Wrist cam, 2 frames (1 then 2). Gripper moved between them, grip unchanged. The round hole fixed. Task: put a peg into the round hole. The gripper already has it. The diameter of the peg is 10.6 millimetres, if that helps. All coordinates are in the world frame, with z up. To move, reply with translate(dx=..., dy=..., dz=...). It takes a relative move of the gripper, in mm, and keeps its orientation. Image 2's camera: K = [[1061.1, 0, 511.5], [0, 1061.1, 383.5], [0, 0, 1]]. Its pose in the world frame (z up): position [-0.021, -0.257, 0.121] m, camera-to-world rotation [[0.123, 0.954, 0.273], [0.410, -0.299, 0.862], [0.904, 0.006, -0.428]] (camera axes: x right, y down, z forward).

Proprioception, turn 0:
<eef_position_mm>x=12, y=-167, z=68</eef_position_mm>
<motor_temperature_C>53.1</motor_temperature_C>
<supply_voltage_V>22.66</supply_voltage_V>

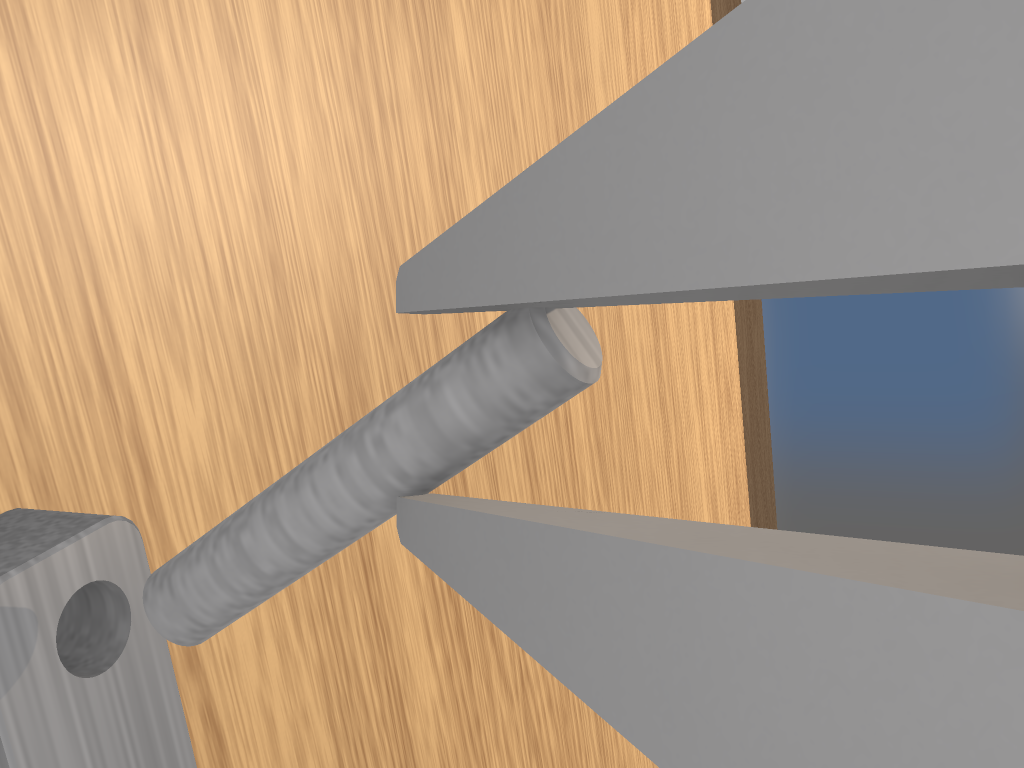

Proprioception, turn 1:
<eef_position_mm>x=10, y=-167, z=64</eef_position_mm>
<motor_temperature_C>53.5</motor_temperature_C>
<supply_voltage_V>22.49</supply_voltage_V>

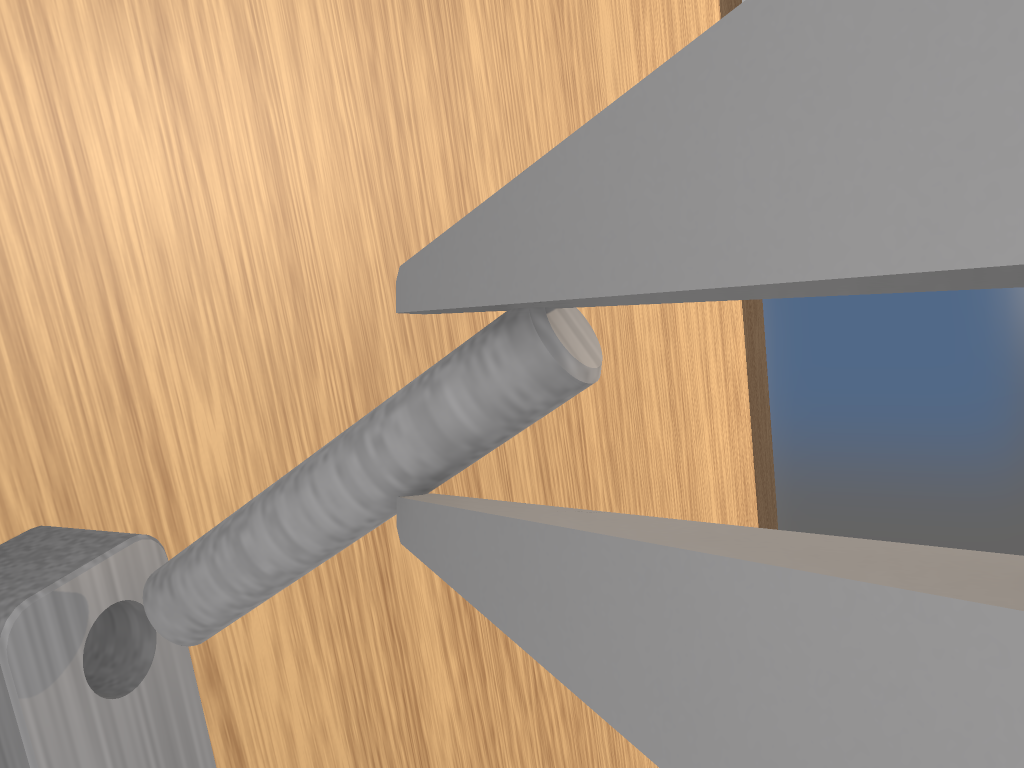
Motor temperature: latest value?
53.5 C
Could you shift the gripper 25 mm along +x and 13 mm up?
translate(dx=25, dy=0, dz=13)
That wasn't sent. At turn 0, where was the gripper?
x=12, y=-167, z=68
